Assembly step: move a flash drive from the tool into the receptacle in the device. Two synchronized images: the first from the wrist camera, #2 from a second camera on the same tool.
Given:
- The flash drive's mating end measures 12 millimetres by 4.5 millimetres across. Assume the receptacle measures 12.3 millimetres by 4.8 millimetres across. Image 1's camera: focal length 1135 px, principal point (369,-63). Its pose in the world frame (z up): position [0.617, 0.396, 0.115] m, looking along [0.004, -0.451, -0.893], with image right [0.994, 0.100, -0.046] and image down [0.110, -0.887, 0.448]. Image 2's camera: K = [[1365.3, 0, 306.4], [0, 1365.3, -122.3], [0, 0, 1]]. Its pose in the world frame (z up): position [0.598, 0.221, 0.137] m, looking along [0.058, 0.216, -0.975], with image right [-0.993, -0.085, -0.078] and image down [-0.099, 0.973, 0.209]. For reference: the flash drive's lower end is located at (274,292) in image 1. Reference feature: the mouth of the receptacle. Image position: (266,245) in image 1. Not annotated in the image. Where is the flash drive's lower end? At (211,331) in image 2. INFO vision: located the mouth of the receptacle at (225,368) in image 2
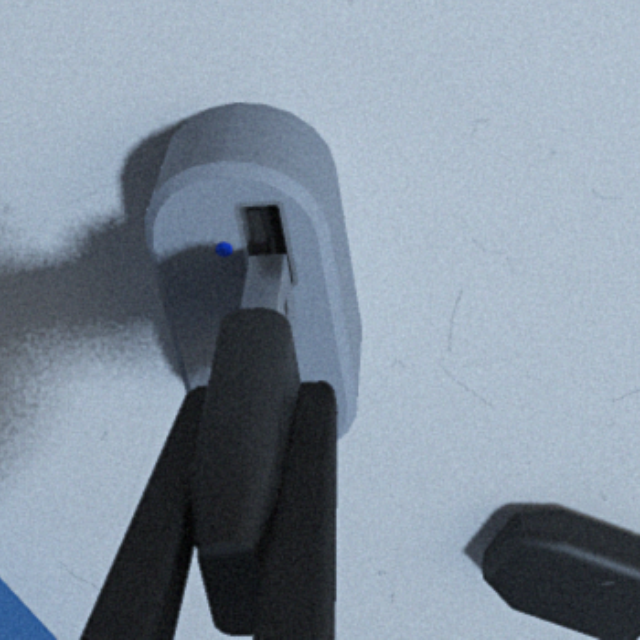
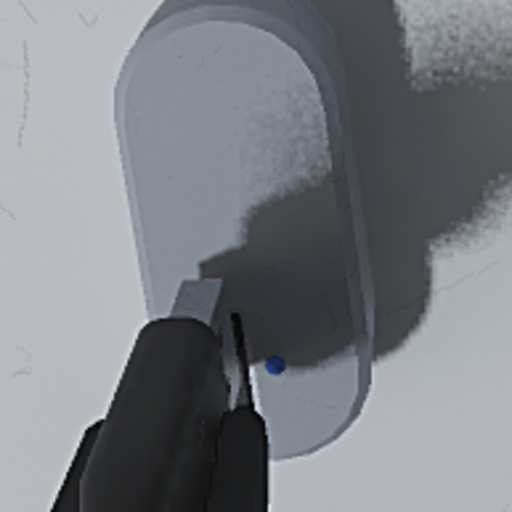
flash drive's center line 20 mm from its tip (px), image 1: (256,427)
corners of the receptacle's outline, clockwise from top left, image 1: (238,206), (278,204), (293,283), (255,285)
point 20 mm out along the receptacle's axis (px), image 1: (242,378)
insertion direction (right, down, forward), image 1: [0.05, -0.45, 0.89]
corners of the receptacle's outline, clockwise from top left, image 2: (194,315), (240,312), (256,419), (211,423)
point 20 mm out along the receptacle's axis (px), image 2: (195,494)
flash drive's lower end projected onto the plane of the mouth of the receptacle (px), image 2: (214,320)
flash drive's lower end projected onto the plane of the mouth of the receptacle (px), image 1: (276,280)
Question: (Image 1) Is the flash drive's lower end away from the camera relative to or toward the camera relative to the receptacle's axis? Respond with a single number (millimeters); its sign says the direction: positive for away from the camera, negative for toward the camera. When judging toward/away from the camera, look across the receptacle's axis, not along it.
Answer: 5
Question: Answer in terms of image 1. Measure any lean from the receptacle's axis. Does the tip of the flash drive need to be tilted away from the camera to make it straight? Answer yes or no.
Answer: no
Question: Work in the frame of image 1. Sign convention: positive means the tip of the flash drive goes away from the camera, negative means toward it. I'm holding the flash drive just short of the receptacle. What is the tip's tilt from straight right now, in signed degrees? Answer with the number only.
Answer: 2
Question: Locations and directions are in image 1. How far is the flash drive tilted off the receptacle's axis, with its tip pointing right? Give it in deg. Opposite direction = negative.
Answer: -1
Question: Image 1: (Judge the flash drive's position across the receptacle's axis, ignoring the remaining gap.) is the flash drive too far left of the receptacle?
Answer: no
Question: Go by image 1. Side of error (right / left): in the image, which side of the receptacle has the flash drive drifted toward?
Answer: Right
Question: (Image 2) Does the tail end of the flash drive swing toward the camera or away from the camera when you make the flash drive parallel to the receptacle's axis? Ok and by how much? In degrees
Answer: toward, 2°
